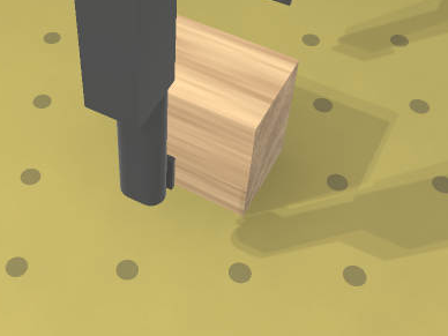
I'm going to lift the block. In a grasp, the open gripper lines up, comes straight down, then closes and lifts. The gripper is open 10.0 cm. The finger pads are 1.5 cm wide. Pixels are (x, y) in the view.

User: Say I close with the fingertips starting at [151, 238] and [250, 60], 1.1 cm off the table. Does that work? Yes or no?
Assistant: Yes
